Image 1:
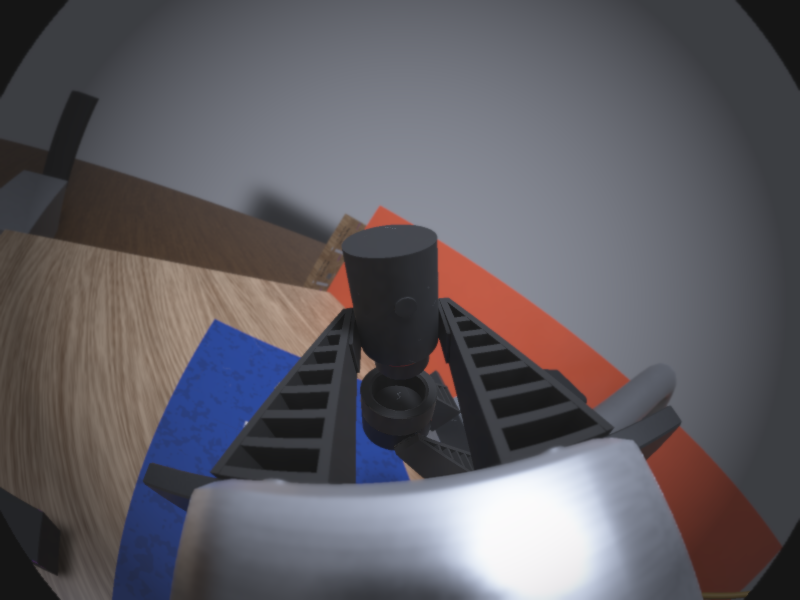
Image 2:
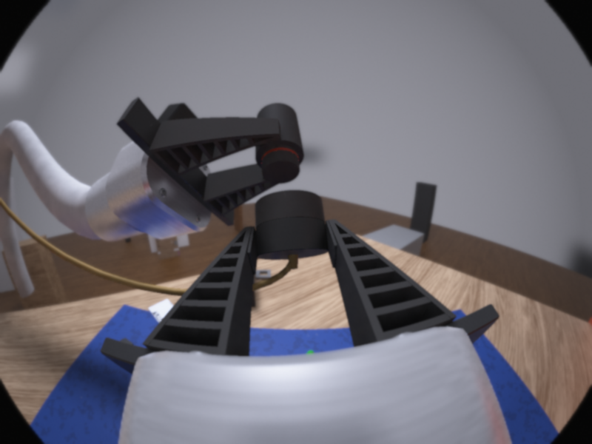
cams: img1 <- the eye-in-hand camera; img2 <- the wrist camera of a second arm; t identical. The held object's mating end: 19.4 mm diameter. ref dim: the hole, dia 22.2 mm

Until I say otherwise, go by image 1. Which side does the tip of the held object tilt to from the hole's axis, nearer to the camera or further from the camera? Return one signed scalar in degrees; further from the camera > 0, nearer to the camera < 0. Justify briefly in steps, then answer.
If it were straight, the held object would be seen about 49° from end-on
It's seen about 46° from end-on
Its tail end leans 49 - 46 = 3° nearer to the camera, so its tip points further from the camera
Answer: +3

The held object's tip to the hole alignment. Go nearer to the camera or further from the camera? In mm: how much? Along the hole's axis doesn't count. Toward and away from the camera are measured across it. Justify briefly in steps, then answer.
Image 1: tip at (402, 360), hole at (399, 387)
Image 2: tip at (281, 173), hole at (288, 203)
Let g be the gap along the axis, d the offset away from image 1's camera, and s the offset to the right in image 1
s ≈ 0.3 mm
In image 1 it looks 9.8 mm out along the axis: 0.68 g + 0.73 d = 9.8
In image 2 it looks -2.6 mm across the axis (right is positive): 0.95 d - 0.3 s = -2.6
Solving: g = 17.2 mm, d = -2.6 mm
Answer: Further, 2.6 mm

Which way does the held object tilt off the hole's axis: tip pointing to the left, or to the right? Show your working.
Tip at (402, 360)
30 mm back along its center line: (394, 286)
If it were straight, that would be at (408, 284)
The difference has a component of 13.5 px to the left
At about 3.38 px/mm, that's 13.5 / 3.38 = 4.0 mm
Its tail end leans asin(4.0 / 30) = 8° that way, so its tip points to the right
Answer: Right
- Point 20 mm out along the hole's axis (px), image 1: (401, 349)
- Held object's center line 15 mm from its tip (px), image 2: (279, 151)
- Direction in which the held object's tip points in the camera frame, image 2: [0.11, 0.91, -0.40]
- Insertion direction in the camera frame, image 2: [0.09, 0.96, -0.27]
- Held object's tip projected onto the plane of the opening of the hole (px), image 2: (283, 204)
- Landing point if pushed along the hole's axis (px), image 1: (399, 392)
